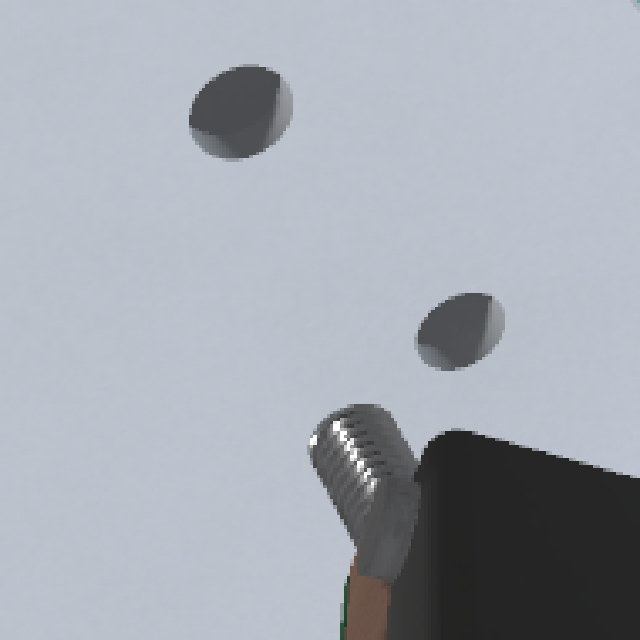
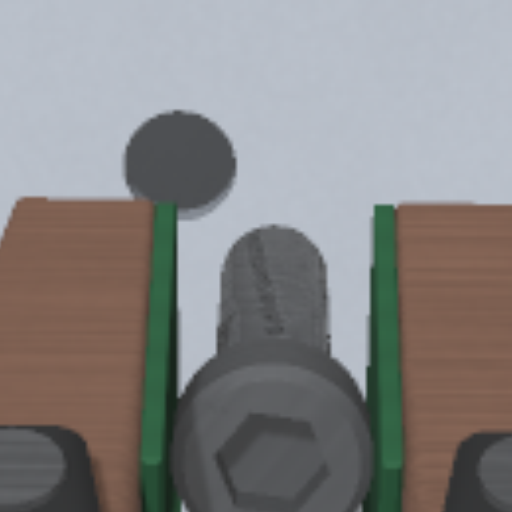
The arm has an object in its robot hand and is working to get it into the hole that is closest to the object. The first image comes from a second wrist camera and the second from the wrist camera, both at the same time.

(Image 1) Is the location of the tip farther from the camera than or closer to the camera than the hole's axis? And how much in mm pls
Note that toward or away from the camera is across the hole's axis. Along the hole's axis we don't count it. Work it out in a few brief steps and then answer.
Image 1: tip at (351, 438), hole at (241, 113)
Image 2: tip at (274, 274), hole at (179, 166)
Let g be the gap along the axis, d the offset away from image 1's camera, and s the offset to the right in image 1
s ≈ -3.8 mm
In image 1 it looks 20.3 mm out along the axis: 0.62 g + 0.78 d + 0.01 s = 20.3
In image 2 it looks 5.2 mm out along the axis: 0.23 g - 0.71 d - 0.67 s = 5.2
Solving: g = 26.6 mm, d = 4.9 mm
Final answer: 4.9 mm farther
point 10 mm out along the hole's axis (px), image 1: (290, 200)
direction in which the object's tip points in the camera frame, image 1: [-0.39, -0.70, 0.59]
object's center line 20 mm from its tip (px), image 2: (273, 379)
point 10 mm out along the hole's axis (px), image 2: (174, 203)
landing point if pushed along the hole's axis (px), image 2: (275, 166)
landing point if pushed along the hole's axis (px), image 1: (219, 191)

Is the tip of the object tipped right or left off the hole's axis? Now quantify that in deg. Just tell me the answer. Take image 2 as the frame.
0°

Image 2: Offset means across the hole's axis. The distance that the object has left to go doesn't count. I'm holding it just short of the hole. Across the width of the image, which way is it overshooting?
To the right.

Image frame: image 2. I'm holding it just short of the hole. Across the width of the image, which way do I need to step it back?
To the left.

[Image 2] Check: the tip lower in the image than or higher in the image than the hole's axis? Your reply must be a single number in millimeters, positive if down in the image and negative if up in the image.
0.1
